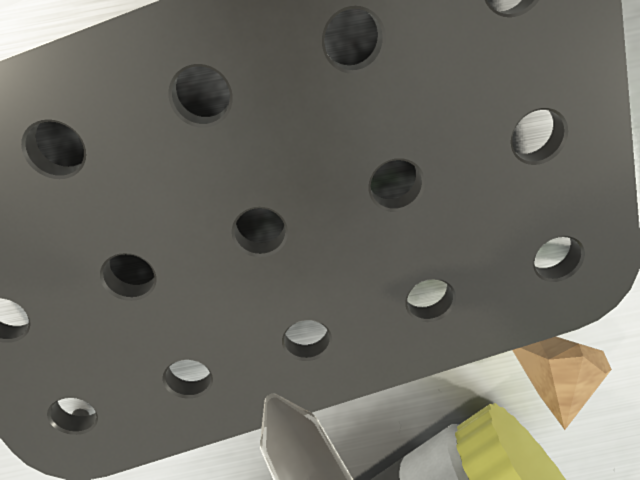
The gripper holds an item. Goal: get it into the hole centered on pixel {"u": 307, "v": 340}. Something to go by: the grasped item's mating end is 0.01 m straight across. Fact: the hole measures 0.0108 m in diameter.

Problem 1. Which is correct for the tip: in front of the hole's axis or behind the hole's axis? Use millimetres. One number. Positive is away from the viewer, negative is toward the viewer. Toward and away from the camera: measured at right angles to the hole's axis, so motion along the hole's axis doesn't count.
-13.4

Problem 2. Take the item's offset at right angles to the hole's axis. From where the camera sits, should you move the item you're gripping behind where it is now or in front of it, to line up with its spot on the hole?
Behind

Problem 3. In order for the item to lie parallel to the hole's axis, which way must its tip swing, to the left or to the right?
Right

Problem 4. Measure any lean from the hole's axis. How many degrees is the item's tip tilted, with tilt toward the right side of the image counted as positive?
-19°
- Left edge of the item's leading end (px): (264, 401)
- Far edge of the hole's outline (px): (307, 359)
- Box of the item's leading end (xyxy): [264, 393, 278, 405]
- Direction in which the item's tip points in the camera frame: [-0.40, -0.41, 0.82]
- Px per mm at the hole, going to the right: 4.3
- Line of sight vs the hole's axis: 37°

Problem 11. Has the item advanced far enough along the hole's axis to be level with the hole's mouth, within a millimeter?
No
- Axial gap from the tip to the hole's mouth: 33.7 mm
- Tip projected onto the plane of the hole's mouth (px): (271, 294)
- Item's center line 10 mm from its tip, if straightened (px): (271, 444)
